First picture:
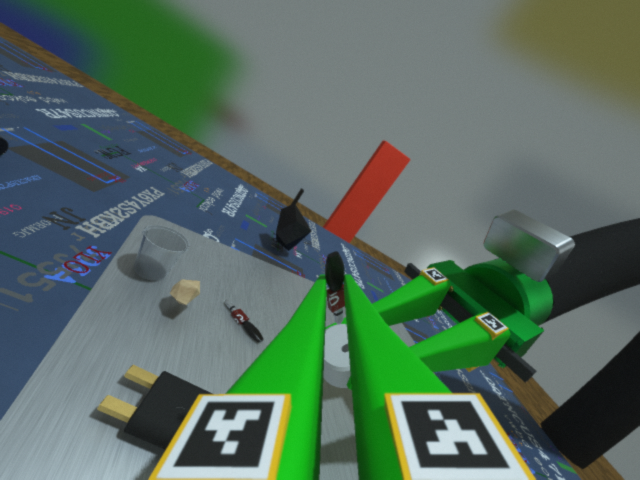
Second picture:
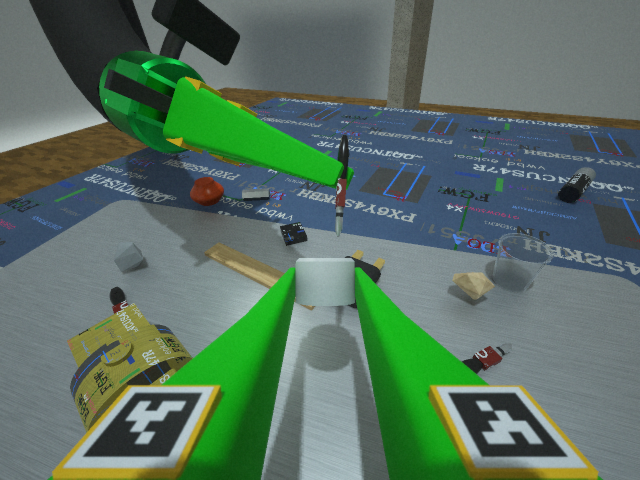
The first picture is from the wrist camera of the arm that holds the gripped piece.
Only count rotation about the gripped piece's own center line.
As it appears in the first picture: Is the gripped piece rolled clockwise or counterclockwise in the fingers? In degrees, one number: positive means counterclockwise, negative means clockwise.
31.4
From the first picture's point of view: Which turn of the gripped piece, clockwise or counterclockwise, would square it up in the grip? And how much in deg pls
31.4° clockwise
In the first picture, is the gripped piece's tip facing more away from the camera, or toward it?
away
